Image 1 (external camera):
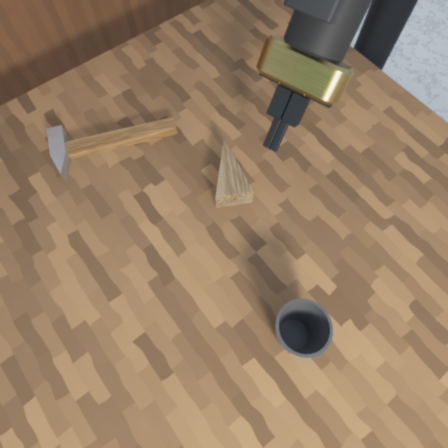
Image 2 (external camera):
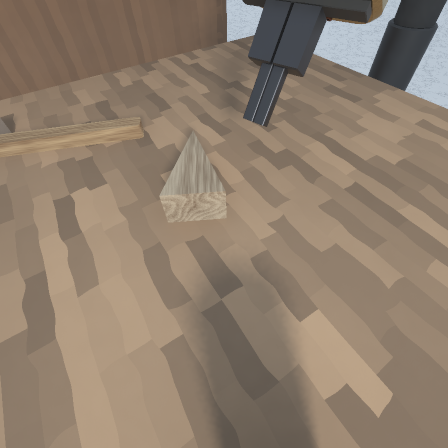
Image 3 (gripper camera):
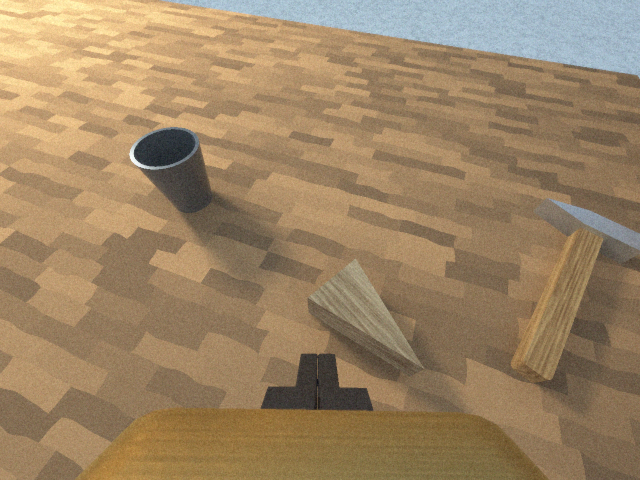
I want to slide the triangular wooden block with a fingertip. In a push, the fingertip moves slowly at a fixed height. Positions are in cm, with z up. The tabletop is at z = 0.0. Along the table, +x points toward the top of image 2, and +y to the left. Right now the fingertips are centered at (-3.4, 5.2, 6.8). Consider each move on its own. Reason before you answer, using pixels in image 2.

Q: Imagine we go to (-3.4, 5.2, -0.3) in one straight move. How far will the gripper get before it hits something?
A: Path of the gripper's tip: (254, 122) to (250, 185)
Height above the table: 6.8 cm to -0.3 cm
After 6.6 cm, a finger hits the table at (245, 178).
Answer: About 6.6 cm

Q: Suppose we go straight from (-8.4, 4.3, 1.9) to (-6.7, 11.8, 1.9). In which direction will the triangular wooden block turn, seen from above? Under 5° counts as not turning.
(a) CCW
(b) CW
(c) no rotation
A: Center of mass: (195, 183)
Path: (266, 206) to (180, 194)
Looking along the push, its line passes 1.8 cm left of the center of mass.
Pushing on the left turns it clockwise.
Answer: b

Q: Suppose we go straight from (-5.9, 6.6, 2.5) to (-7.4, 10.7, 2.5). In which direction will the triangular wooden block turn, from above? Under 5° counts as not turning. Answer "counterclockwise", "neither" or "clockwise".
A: Center of mass: (195, 183)
Path: (237, 181) to (191, 194)
Looking along the push, its line passes 2.0 cm left of the center of mass.
Pushing on the left turns it clockwise.
Answer: clockwise

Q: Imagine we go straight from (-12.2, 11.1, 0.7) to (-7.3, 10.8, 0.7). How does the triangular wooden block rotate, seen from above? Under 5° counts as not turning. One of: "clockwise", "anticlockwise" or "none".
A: Center of mass: (195, 183)
Path: (185, 252) to (193, 206)
The line of the push goes through the center of mass.
That leaves almost no lever to turn it.
Answer: none

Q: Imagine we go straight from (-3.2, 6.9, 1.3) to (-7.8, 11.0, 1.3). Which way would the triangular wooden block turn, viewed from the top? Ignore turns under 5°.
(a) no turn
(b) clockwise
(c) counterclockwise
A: Center of mass: (195, 183)
Path: (233, 172) to (190, 207)
Looking along the push, its line passes 1.5 cm left of the center of mass.
Pushing on the left turns it clockwise.
Answer: b

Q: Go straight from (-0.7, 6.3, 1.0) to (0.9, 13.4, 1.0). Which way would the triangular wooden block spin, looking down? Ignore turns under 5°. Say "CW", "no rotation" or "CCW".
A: Center of mass: (195, 183)
Path: (239, 158) to (175, 151)
Looking along the push, its line passes 5.3 cm right of the center of mass.
Pushing on the right turns it counterclockwise.
Answer: CCW

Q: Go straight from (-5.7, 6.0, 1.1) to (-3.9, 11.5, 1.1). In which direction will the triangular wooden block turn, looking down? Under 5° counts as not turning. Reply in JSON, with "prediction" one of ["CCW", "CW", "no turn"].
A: Center of mass: (195, 183)
Path: (244, 191) to (188, 179)
Looking along the push, its line passes 0.9 cm right of the center of mass.
Pushing on the right turns it counterclockwise.
Answer: {"prediction": "CCW"}
